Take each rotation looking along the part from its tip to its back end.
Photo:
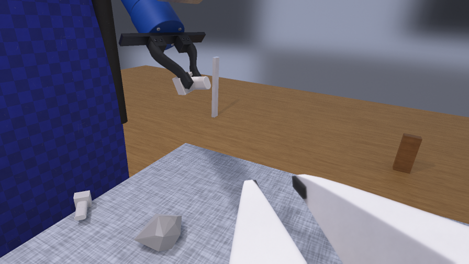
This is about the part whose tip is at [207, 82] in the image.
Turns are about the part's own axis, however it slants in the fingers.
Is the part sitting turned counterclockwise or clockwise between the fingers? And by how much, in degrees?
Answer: counterclockwise, 15°
